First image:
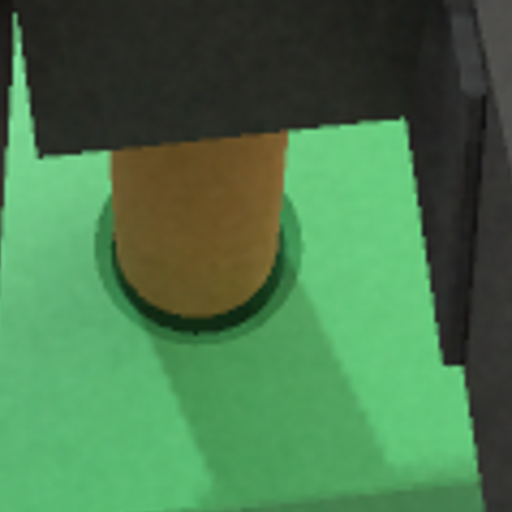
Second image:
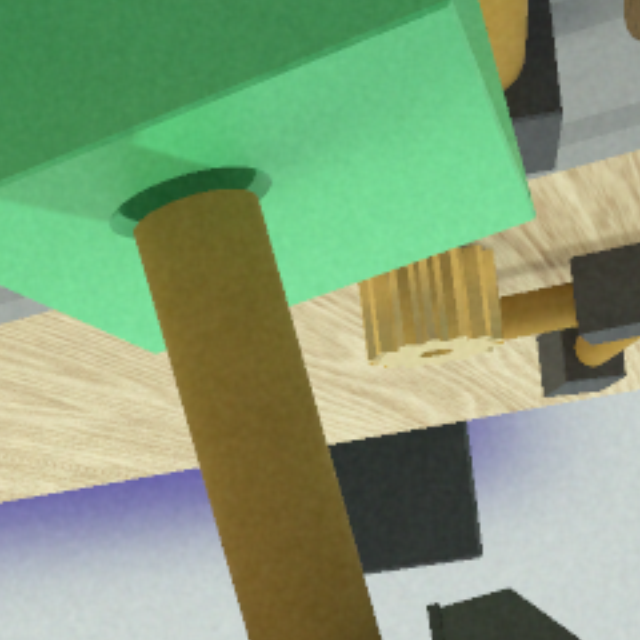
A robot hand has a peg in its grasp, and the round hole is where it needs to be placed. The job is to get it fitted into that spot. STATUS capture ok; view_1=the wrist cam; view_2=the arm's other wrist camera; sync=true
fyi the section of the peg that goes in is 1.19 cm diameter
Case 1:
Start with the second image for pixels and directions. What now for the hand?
It's lined up and straight, so guide it straight in.
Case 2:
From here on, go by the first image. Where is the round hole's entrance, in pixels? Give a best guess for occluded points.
(198, 244)
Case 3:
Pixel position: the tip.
(196, 239)
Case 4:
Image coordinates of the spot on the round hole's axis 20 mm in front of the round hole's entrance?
(201, 144)
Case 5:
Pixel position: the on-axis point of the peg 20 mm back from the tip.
(197, 136)
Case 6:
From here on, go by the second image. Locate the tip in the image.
(196, 217)
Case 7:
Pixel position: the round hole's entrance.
(190, 204)
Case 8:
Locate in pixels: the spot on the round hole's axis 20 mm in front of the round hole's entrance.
(249, 415)
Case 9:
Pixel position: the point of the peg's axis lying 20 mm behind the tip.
(255, 428)
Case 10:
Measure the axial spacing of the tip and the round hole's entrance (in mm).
1.3 mm
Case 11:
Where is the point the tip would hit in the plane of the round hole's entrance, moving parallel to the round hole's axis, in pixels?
(192, 203)
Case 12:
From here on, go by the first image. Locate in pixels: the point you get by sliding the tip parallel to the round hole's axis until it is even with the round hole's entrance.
(196, 244)
